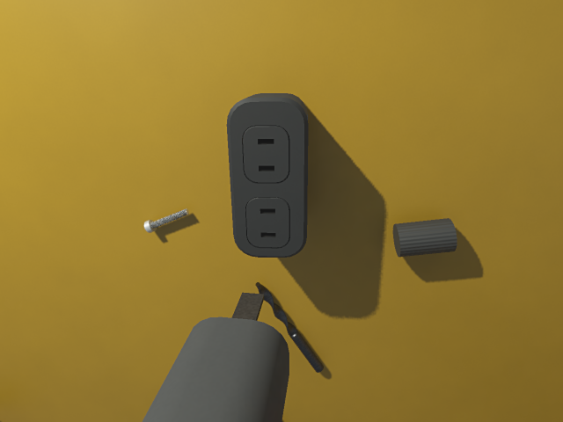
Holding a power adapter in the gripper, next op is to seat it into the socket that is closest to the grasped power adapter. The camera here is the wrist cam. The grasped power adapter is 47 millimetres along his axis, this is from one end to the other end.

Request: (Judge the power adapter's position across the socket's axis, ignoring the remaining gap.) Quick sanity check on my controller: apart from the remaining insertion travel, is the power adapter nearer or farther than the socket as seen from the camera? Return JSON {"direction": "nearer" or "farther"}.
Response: {"direction": "nearer"}

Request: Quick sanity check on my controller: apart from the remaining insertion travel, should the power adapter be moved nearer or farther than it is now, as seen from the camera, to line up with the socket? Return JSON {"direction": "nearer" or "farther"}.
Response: {"direction": "farther"}

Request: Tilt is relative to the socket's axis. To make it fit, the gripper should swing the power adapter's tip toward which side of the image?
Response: Left

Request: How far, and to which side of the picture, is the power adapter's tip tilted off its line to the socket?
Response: 4° to the right

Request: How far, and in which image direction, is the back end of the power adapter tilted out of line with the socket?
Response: 4° to the left

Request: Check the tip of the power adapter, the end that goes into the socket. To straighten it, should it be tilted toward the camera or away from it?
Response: Away from it

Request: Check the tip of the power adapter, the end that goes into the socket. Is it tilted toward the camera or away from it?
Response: Toward the camera

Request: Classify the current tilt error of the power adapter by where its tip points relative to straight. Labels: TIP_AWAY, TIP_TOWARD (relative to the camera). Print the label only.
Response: TIP_TOWARD

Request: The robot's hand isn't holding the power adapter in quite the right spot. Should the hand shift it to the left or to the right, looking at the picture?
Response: It should shift it to the left.
